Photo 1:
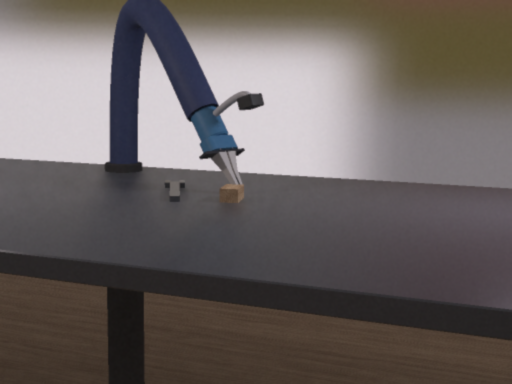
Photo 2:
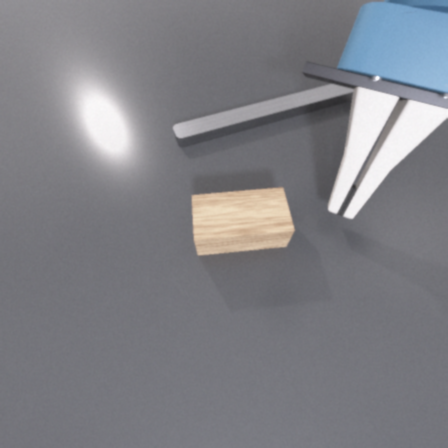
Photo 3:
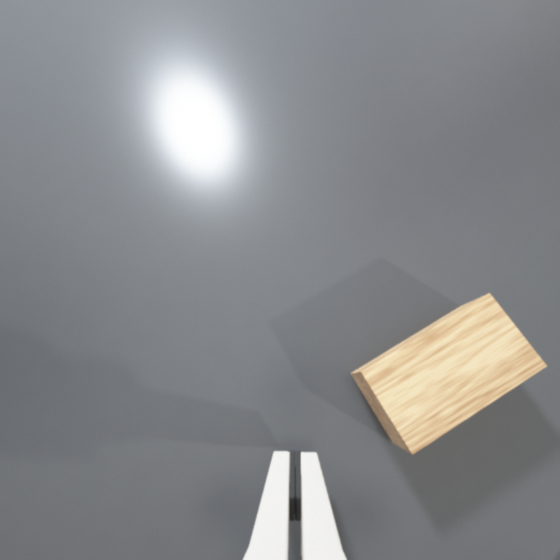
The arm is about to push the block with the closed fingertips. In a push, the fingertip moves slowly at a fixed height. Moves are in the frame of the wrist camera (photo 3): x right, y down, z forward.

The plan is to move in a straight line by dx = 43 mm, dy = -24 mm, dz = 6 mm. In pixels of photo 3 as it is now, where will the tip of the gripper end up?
(398, 395)

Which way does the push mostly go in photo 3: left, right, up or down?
right

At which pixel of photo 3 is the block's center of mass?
(440, 370)

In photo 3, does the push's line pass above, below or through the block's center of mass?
Through it

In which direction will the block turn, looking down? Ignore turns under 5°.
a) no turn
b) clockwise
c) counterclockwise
a

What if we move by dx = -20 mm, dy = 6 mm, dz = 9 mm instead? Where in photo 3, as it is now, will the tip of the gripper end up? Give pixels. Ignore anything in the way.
(246, 463)

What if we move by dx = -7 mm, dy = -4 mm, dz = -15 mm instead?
(277, 472)
